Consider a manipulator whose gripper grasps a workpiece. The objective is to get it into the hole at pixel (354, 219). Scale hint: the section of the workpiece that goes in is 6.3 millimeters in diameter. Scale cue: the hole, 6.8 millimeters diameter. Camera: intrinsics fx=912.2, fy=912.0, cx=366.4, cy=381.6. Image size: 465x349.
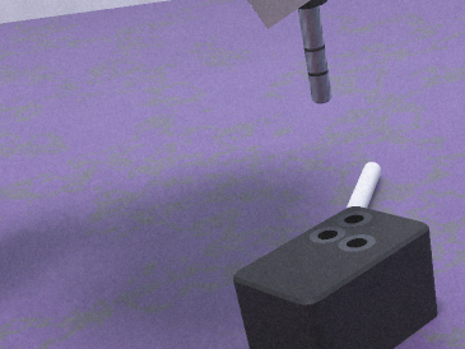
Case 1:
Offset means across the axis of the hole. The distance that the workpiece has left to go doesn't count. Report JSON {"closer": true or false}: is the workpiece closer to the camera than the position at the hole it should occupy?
{"closer": false}
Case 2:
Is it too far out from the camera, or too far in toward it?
Too far out from the camera, 1.9 mm.
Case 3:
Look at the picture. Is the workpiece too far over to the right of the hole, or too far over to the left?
left
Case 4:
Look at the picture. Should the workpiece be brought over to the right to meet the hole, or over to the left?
right
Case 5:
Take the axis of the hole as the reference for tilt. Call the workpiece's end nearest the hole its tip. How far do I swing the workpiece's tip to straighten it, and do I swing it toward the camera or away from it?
4°, toward the camera
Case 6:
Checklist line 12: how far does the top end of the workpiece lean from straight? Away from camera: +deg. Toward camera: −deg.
-4°
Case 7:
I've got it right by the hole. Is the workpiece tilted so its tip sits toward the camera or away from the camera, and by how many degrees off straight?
Tip away from the camera, 4°
